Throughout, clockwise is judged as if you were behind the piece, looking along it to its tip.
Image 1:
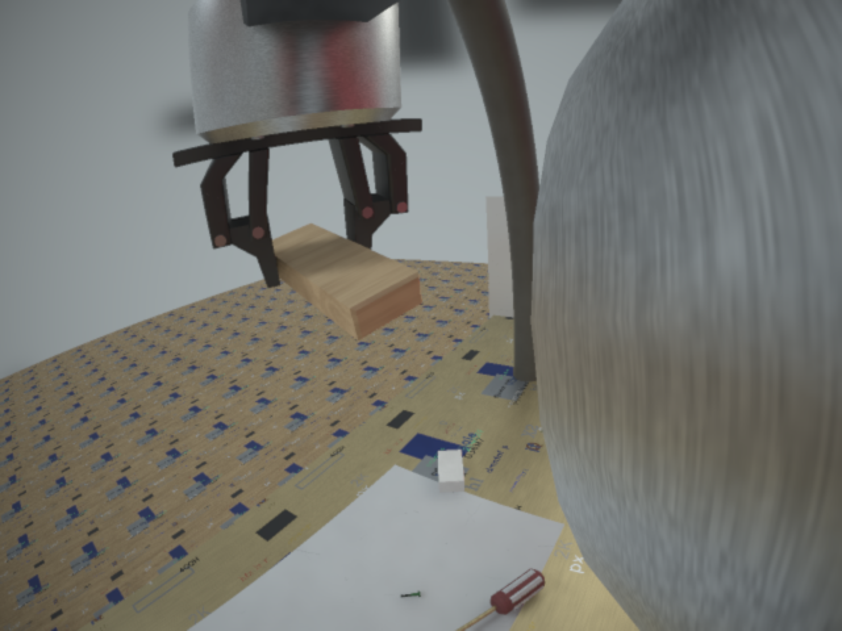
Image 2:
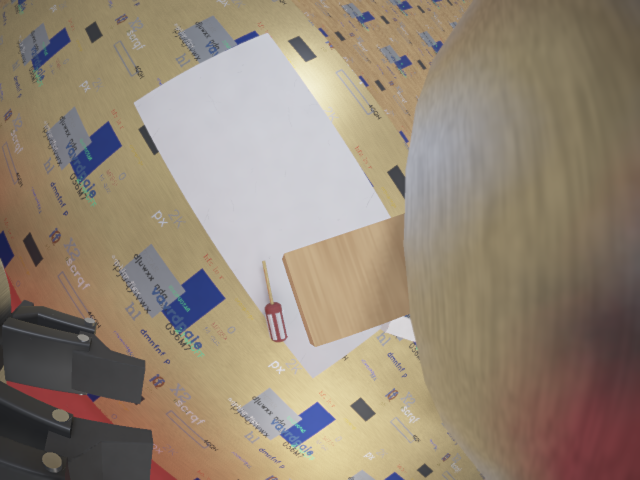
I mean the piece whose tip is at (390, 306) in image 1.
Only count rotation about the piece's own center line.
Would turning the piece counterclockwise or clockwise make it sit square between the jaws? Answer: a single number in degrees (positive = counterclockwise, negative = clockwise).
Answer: 7
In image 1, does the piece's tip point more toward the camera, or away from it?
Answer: Toward
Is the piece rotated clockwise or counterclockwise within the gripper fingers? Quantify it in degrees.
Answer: 7 degrees clockwise
